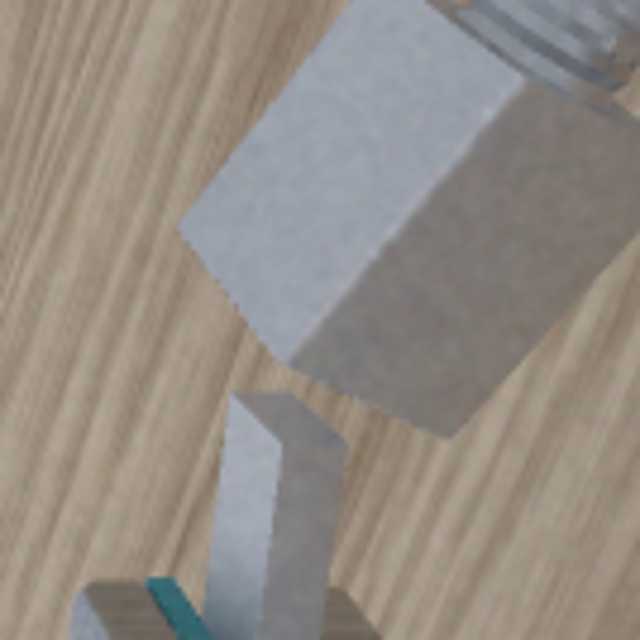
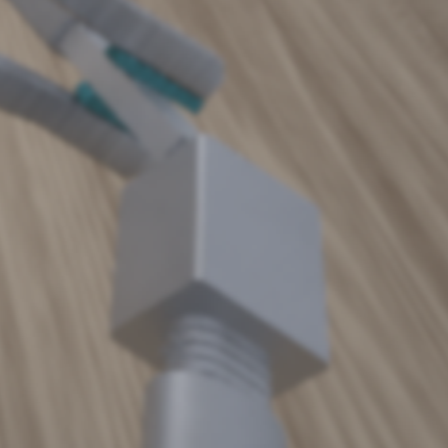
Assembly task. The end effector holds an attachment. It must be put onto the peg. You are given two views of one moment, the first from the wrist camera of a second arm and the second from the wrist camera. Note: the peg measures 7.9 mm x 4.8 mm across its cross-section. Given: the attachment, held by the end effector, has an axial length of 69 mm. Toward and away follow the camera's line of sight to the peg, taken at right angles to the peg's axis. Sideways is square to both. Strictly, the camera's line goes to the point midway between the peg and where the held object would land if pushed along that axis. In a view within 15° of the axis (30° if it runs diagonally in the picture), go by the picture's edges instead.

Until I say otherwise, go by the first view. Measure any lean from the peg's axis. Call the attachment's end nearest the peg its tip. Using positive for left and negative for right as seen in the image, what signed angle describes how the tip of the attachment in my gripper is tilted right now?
27.1°
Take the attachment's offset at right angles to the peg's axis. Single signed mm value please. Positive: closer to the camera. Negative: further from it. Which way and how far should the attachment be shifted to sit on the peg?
1.9
